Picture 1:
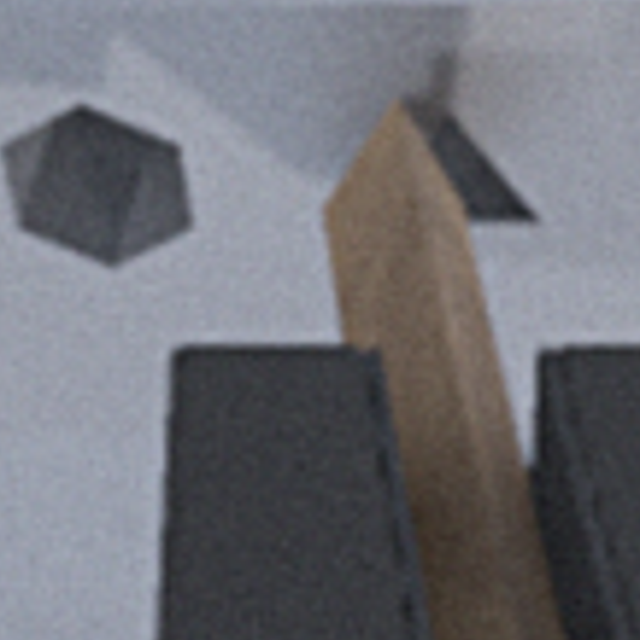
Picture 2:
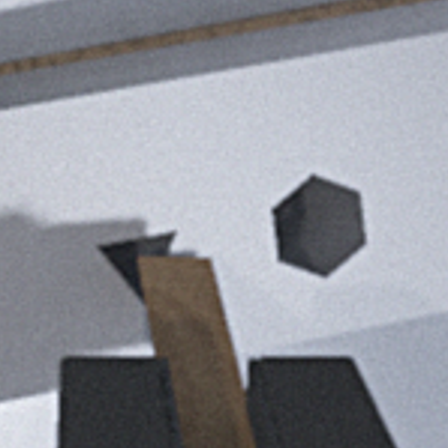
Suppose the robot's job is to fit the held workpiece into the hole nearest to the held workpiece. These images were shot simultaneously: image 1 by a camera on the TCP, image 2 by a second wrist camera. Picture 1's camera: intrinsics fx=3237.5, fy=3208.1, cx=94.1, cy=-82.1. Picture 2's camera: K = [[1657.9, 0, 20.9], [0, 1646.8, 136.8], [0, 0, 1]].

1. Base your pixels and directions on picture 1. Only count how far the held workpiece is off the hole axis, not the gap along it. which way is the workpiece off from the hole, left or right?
left

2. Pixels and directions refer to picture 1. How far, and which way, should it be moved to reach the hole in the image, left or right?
3.9 mm right

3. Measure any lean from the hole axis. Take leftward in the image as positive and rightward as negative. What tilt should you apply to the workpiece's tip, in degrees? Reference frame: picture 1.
-10°

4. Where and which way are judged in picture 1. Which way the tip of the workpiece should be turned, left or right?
It should be turned to the right.

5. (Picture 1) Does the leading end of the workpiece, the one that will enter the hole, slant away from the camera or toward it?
away

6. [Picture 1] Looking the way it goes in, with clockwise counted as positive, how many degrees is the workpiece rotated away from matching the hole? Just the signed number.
+8

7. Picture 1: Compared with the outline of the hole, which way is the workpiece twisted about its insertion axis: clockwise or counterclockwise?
It's twisted clockwise.

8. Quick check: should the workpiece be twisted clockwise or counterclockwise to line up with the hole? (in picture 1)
counterclockwise

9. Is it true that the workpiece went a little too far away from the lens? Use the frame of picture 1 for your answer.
No

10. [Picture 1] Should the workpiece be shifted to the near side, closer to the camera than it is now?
No
